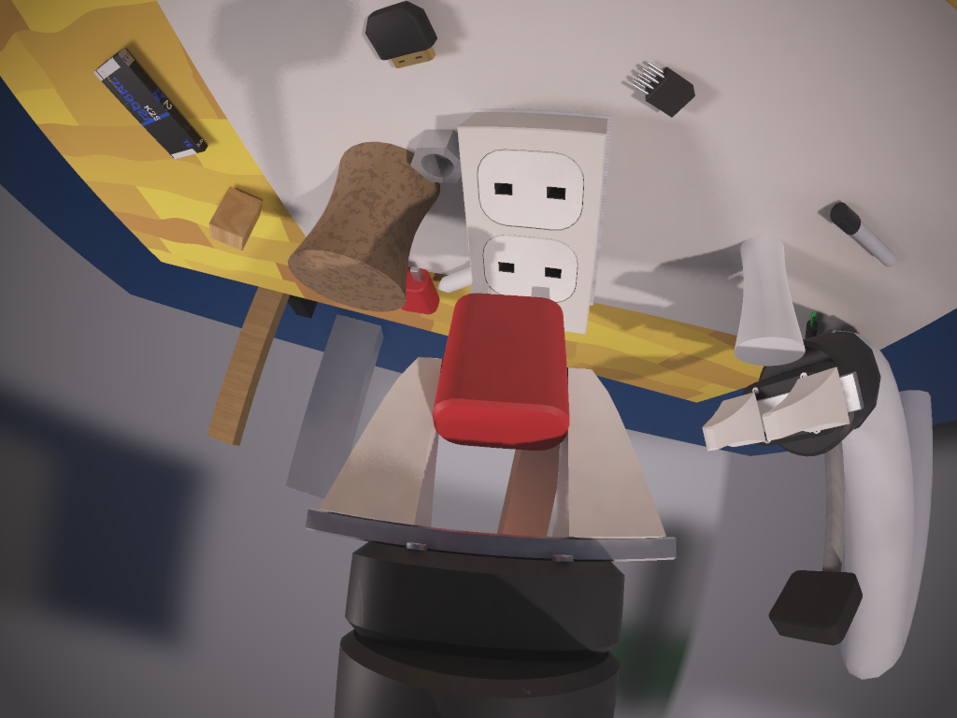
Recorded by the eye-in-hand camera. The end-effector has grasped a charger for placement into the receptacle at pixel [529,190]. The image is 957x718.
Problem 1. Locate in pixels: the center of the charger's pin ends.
[510, 288]
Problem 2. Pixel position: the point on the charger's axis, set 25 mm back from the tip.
[507, 334]
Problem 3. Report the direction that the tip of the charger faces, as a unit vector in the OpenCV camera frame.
[0.09, -0.72, 0.69]
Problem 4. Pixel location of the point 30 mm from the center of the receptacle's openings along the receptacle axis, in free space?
[514, 223]
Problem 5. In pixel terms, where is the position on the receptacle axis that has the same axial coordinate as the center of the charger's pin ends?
[508, 234]
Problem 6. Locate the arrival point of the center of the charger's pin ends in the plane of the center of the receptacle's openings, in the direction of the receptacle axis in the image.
[529, 237]
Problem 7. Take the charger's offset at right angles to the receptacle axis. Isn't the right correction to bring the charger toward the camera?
Yes
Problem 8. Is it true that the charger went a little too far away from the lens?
Yes
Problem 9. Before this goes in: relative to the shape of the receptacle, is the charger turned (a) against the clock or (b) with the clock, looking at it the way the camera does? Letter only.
b
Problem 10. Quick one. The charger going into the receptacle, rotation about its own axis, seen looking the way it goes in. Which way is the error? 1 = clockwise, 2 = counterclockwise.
1
